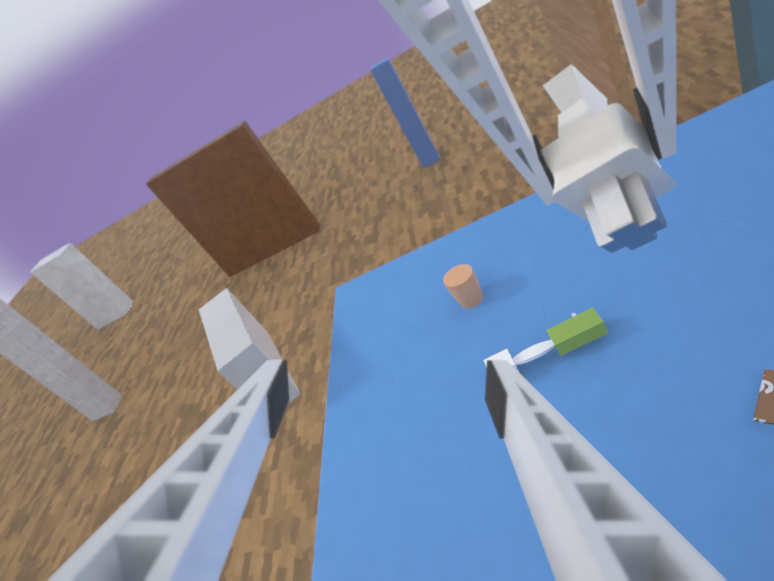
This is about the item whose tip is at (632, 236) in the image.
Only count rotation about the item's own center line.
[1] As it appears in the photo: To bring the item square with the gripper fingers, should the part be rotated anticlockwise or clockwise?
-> clockwise
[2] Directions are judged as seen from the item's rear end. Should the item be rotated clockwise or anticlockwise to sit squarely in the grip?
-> anticlockwise
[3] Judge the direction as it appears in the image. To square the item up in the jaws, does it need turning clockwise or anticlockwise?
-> clockwise
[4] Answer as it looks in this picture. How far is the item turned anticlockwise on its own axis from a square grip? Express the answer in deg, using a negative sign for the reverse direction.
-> 16
